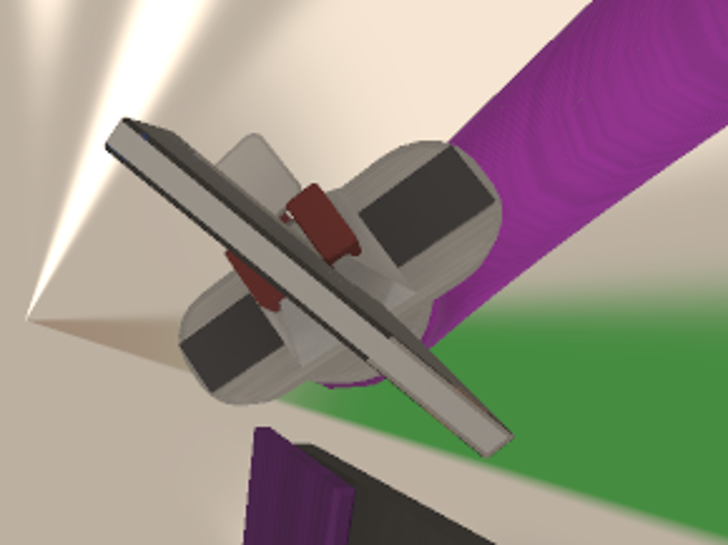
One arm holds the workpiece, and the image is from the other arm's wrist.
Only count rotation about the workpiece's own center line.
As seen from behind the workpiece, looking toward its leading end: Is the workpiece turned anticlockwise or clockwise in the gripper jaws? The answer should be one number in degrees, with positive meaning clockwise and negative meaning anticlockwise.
13
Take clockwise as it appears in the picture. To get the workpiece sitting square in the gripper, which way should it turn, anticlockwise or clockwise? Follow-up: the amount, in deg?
13° clockwise
